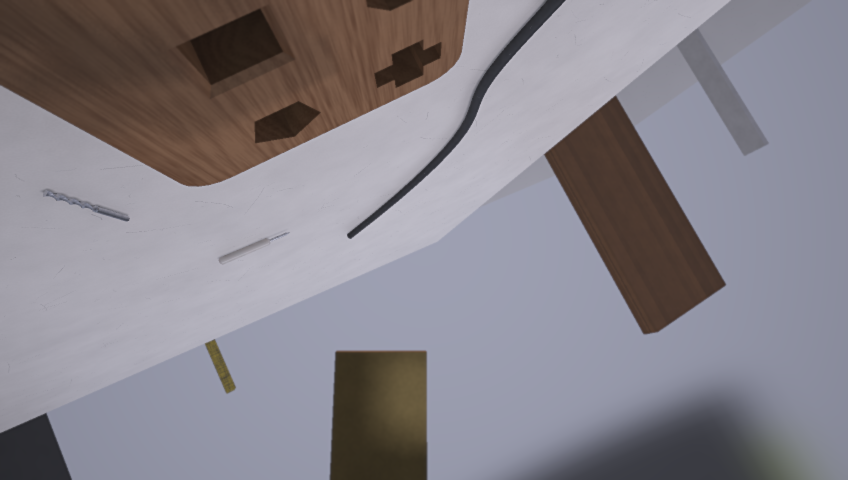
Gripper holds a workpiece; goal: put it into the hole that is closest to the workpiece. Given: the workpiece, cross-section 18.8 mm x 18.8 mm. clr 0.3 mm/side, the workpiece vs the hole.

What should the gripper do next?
Tilt the workpiece's back end 27° right and 5° away from the camera, pivoting on its tip. Shift the workpiece 1.0 mm left and 6.9 mm towards the camera. Then push it straight in.
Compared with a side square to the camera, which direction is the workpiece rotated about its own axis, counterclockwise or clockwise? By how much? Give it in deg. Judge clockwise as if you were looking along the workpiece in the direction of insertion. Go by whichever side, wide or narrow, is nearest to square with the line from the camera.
counterclockwise, 4°
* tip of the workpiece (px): (384, 353)
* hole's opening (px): (236, 55)
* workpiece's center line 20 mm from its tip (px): (382, 449)
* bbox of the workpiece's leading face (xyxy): [335, 350, 427, 355]
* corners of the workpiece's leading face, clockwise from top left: (335, 350), (427, 350), (426, 355), (348, 355)
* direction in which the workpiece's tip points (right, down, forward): [0.00, -0.96, 0.26]
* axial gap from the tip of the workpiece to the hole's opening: 74.5 mm
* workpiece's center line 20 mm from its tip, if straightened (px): (425, 437)
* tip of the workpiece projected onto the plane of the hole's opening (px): (248, 69)
